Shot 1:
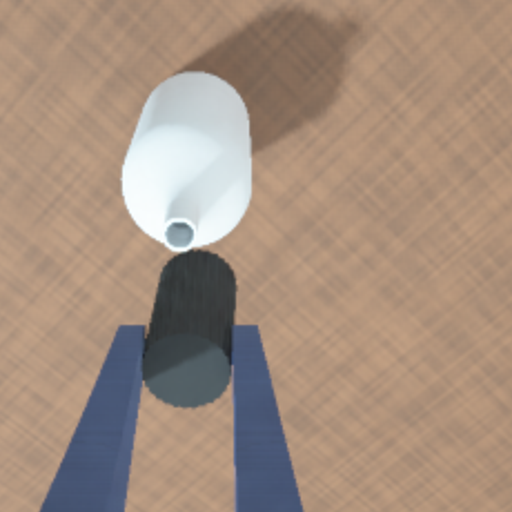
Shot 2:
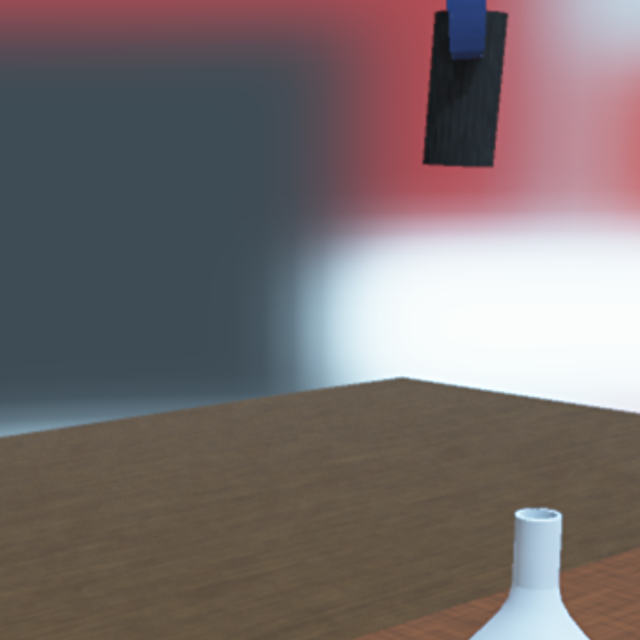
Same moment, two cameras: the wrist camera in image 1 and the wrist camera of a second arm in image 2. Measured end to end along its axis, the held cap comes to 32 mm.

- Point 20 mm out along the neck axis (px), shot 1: (175, 262)
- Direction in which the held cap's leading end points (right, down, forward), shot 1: [0.04, -0.54, 0.84]
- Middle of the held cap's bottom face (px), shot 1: (198, 284)
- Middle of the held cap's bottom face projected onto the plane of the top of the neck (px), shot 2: (448, 503)
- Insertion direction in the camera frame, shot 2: [0.02, 0.97, 0.26]

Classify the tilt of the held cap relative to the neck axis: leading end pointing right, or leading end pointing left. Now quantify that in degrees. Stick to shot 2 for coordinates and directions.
Left, 4°
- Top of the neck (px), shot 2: (538, 514)
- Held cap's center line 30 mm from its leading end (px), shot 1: (186, 365)
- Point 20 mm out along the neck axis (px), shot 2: (542, 430)
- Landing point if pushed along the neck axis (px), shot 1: (208, 165)
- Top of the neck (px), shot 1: (179, 234)

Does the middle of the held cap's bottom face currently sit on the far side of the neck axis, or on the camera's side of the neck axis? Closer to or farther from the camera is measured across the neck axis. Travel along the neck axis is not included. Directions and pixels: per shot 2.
Far side

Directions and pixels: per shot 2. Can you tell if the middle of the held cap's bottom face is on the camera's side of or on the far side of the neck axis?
Far side
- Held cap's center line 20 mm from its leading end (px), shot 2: (466, 71)
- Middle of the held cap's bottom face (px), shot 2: (457, 165)
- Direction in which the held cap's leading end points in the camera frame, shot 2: [-0.04, 0.95, 0.30]

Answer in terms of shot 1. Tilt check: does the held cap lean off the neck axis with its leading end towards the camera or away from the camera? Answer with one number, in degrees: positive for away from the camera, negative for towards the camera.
-4

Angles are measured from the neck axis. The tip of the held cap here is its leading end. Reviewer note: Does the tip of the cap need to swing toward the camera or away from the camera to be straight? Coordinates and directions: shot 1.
The tip needs to swing 4° away from the camera.
